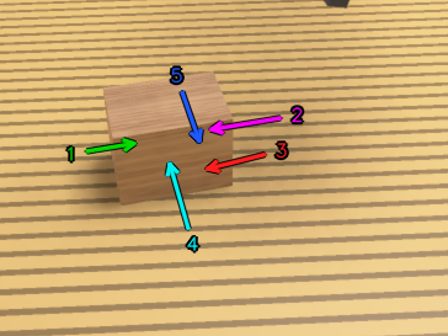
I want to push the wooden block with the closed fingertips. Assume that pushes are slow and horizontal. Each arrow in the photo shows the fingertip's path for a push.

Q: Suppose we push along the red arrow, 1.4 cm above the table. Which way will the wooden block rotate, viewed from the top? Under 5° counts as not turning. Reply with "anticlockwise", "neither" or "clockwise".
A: clockwise
